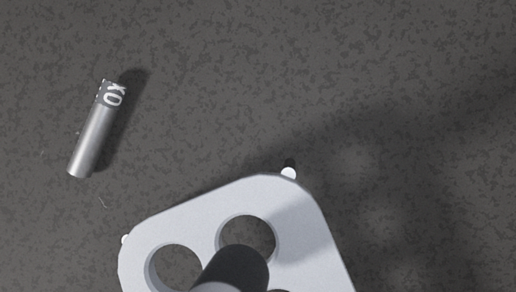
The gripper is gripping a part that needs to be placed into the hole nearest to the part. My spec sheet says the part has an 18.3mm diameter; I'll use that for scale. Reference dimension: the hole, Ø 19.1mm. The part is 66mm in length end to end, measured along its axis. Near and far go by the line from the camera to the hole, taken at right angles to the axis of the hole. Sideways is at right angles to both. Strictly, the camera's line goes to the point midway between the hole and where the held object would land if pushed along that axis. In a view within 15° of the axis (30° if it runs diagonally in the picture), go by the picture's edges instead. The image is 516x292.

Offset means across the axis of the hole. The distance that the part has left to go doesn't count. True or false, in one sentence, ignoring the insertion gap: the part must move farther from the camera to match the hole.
False, it must not move farther from the camera.
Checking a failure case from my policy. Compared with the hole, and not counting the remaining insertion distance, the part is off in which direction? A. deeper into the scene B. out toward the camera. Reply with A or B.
A
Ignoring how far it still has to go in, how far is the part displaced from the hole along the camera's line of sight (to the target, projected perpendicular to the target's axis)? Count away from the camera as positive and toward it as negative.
+5 mm
